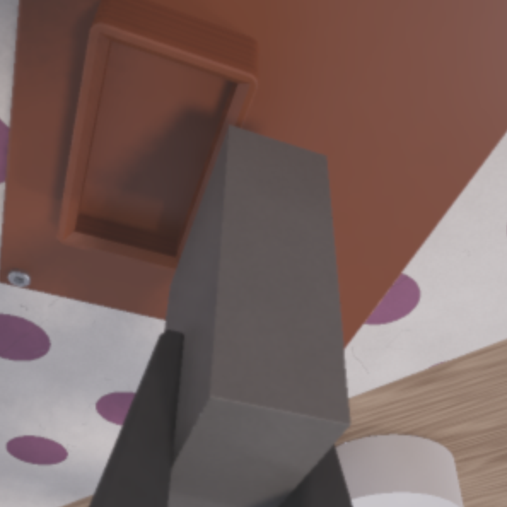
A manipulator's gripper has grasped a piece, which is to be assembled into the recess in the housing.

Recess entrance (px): [146, 170]
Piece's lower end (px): [240, 226]
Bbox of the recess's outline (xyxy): [72, 45, 237, 263]
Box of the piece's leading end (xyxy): [170, 124, 326, 304]
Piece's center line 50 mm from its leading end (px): [229, 473]
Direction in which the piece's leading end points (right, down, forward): [0.00, -0.77, 0.64]
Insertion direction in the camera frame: [0.00, -0.77, 0.64]
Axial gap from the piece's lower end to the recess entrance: 0.0130 m
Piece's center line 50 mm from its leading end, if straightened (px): [229, 473]
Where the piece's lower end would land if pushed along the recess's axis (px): [242, 182]
